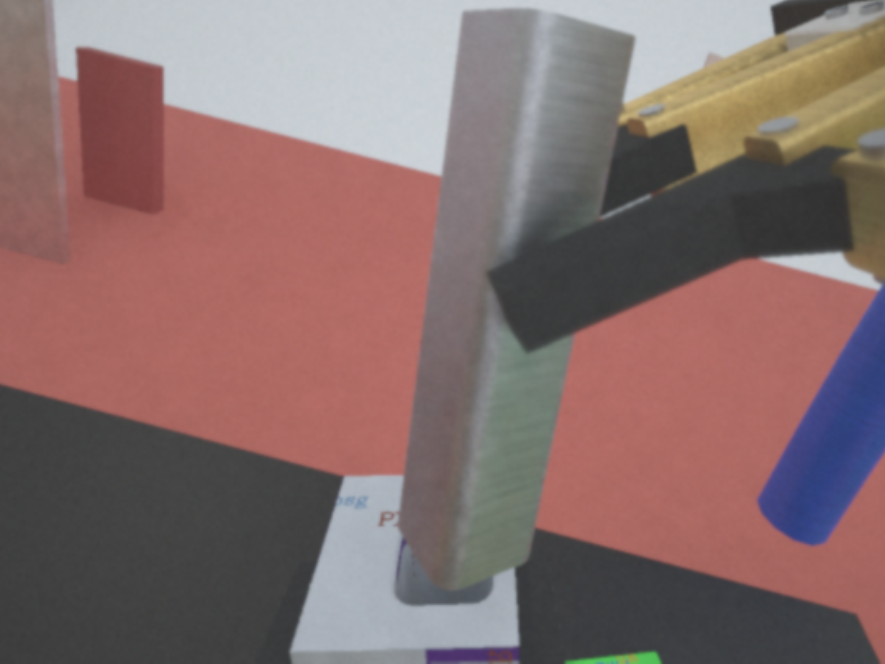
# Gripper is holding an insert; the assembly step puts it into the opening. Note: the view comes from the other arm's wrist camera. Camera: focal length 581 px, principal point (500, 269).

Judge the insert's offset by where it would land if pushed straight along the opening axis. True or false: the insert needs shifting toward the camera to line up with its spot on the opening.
False
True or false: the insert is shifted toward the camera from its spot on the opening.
True
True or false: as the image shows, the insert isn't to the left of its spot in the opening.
True
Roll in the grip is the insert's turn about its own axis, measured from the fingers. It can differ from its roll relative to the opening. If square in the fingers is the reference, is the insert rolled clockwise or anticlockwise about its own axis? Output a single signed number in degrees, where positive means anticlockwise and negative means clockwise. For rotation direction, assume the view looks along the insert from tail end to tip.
18
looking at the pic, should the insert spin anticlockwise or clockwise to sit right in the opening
clockwise
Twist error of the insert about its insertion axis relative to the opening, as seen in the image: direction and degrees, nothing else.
counterclockwise 32°
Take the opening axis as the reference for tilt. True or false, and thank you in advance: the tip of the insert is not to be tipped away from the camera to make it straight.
False
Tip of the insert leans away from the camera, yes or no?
No
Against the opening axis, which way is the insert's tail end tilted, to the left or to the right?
Right
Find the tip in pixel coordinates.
(463, 536)
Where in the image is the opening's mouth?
(445, 558)
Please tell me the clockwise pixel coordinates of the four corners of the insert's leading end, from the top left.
(390, 516), (480, 490), (538, 557), (440, 597)
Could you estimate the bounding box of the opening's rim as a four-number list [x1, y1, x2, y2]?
[390, 520, 493, 603]
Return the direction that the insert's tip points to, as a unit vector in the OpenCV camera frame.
[-0.15, 0.95, 0.28]
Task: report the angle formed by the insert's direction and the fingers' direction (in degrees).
60
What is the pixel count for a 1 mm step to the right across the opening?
4.9
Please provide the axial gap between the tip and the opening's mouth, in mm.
23
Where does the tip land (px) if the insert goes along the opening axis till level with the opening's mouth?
(466, 629)
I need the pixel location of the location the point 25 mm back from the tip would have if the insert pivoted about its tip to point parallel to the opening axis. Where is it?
(458, 413)
